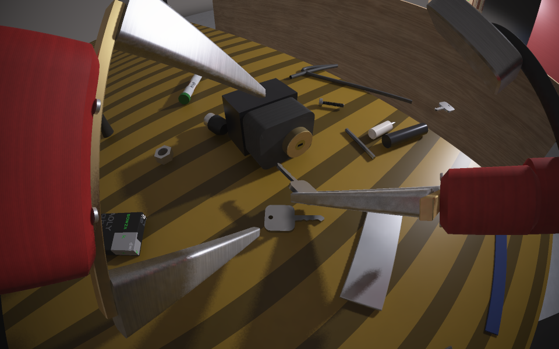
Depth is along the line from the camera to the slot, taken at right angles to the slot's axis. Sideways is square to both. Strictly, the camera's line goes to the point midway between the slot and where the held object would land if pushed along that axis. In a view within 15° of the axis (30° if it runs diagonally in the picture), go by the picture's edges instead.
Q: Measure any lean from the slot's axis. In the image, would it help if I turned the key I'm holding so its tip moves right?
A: Yes
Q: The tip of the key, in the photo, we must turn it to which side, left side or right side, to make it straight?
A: right
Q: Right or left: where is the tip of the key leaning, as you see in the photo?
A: left
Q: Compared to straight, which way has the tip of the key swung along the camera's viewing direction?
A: Toward the camera
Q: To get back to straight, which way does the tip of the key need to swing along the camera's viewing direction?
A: Away from the camera
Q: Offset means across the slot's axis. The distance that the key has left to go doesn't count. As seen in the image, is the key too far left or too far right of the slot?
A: Too far left
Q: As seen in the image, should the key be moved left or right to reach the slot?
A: Right
